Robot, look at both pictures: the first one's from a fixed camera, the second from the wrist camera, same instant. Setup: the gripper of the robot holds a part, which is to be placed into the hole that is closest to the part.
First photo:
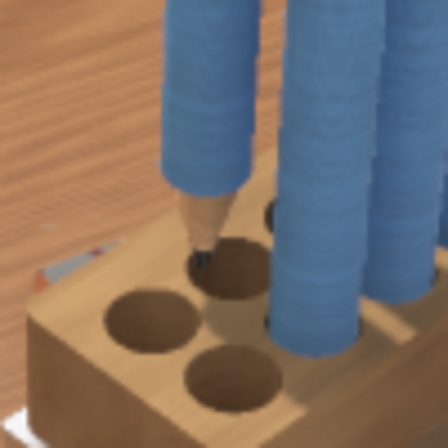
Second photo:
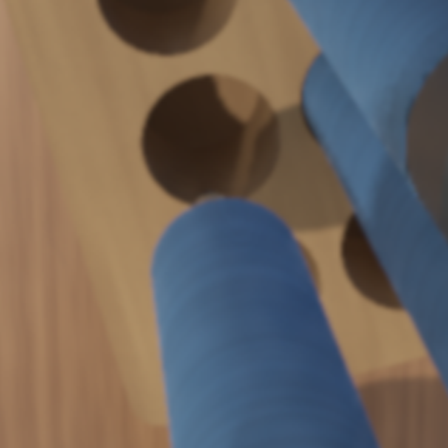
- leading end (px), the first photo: (201, 266)
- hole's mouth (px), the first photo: (232, 268)
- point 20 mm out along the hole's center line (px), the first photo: (236, 196)
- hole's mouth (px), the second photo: (211, 141)
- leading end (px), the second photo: (207, 197)
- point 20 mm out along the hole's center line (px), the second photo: (223, 188)
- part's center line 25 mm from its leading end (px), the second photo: (225, 264)
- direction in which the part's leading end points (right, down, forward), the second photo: [-0.02, -0.23, 0.97]
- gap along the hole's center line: 3.1 mm
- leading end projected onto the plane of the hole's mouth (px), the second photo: (206, 190)
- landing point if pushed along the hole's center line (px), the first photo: (201, 277)
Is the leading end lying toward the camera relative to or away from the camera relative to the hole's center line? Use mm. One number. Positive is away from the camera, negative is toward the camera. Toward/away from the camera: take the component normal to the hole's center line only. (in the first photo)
-3.1
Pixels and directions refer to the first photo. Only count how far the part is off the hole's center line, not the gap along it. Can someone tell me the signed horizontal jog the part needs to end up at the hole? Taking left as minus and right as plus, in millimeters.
+6.5 mm
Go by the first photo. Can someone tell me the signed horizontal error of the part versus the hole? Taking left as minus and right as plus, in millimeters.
-6.5 mm
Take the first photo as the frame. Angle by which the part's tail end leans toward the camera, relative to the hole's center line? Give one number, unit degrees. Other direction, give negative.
0
